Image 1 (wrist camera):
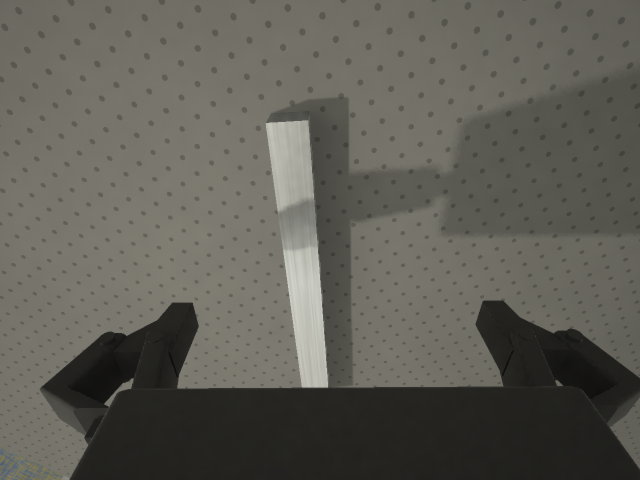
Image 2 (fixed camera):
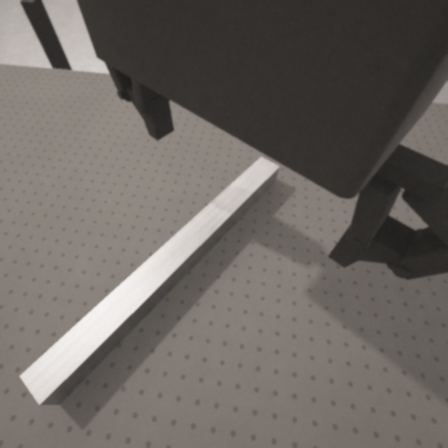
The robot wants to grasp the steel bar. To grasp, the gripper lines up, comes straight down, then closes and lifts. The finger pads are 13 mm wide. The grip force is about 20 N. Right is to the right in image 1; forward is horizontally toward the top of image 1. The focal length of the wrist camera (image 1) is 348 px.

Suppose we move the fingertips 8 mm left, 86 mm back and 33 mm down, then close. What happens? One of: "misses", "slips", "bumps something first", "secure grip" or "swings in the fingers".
misses

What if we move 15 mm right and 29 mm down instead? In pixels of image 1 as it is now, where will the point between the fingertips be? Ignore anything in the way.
(368, 267)

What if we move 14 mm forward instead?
(338, 284)

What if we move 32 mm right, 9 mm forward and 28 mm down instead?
(408, 253)

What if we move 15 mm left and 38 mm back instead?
(299, 379)
